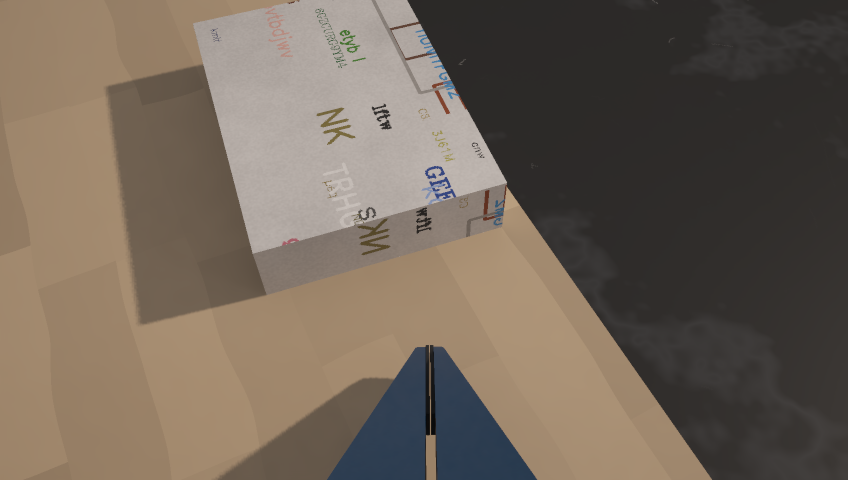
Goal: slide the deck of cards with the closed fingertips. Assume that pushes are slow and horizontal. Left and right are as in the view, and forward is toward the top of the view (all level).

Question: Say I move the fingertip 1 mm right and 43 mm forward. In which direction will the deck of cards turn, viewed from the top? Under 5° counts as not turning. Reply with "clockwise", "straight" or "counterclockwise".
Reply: counterclockwise

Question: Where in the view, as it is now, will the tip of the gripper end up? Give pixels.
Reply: (431, 207)
